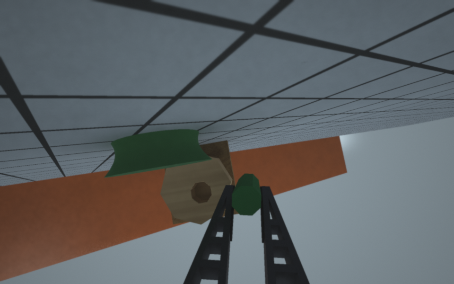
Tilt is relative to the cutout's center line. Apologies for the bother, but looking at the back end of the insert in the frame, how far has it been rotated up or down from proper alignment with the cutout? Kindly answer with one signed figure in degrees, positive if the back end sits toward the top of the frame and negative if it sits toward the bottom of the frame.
-3°
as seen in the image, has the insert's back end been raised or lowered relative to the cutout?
it's been lowered.
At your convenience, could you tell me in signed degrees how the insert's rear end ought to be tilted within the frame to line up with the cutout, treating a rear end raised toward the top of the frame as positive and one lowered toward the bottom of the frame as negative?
+3°
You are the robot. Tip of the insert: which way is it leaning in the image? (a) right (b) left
a
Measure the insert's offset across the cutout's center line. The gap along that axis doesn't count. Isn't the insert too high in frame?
Yes
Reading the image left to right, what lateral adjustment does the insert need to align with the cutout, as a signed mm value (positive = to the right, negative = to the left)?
-36 mm
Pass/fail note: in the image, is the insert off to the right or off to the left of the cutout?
Off to the right
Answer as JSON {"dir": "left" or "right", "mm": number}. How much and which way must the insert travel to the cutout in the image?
{"dir": "left", "mm": 36}
